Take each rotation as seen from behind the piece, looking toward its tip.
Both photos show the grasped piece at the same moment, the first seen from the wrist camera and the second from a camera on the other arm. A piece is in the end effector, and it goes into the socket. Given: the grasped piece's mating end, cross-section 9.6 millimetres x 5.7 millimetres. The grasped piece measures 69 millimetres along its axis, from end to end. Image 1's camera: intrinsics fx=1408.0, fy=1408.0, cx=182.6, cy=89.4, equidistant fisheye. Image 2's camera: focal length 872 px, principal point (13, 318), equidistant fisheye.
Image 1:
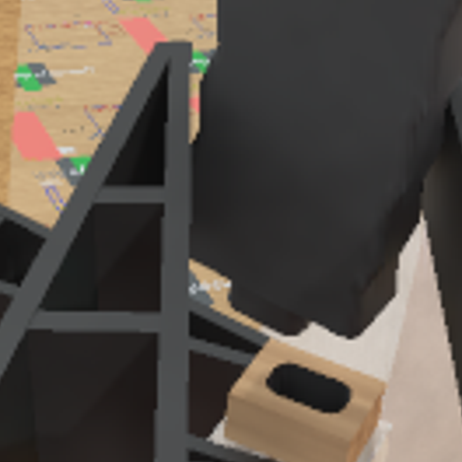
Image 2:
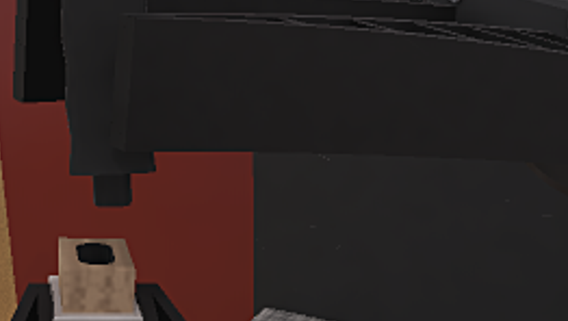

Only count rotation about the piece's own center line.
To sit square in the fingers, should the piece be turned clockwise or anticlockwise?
Anticlockwise

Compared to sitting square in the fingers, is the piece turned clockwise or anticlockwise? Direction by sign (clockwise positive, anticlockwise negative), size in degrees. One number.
31.4

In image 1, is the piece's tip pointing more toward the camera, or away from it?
Away
